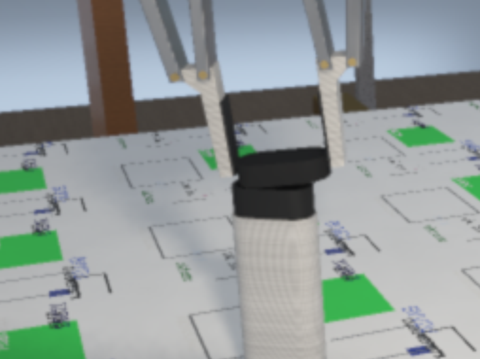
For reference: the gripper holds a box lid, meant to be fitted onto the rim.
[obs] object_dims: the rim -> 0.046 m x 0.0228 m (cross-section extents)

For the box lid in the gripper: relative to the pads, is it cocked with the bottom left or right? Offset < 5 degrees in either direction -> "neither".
neither

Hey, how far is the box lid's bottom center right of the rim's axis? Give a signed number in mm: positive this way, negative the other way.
+7.6

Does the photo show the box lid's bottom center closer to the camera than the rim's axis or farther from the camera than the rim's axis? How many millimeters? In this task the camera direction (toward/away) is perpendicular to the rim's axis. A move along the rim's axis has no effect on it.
Can't tell exactly from this view: probably between 6.0 mm closer and 9.0 mm farther. A closer look or another angle would help.

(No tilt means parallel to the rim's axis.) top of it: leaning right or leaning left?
left

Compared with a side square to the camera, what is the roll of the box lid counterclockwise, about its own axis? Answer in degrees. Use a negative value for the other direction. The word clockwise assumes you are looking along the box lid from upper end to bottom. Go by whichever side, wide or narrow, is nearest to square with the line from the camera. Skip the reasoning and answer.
-12

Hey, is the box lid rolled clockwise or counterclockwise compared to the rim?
Counterclockwise
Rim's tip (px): (272, 183)
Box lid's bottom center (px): (285, 178)
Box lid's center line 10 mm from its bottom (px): (283, 161)
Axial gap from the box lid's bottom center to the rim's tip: 2.4 mm
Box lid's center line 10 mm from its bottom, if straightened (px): (284, 161)
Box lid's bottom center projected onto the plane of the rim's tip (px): (286, 182)
